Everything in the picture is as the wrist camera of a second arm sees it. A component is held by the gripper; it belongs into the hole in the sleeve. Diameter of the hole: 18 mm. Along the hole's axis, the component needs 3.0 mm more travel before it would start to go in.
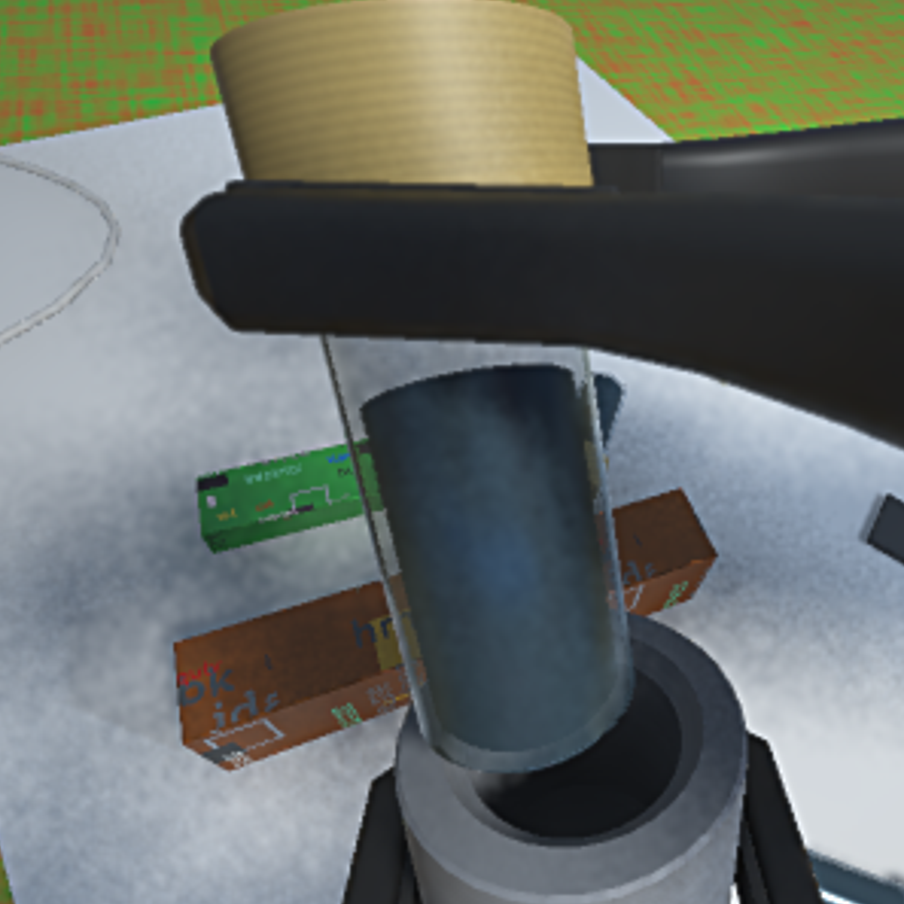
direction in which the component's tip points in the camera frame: [0.12, 0.94, 0.31]
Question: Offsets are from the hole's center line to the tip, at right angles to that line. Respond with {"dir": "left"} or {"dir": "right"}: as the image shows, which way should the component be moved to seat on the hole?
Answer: {"dir": "right"}
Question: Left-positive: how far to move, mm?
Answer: -3.3 mm
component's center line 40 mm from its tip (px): (425, 166)
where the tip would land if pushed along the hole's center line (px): (533, 726)
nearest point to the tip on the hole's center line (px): (572, 693)
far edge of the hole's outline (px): (565, 642)
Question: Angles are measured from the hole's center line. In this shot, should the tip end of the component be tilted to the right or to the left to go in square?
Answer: It should be tilted to the left.
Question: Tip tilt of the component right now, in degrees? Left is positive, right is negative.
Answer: -5°
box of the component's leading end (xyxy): [434, 642, 625, 773]
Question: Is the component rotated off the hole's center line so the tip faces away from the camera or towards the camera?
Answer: towards
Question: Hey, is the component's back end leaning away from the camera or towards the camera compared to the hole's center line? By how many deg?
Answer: away, 10°
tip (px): (531, 699)
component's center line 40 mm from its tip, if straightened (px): (482, 163)
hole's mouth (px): (573, 720)
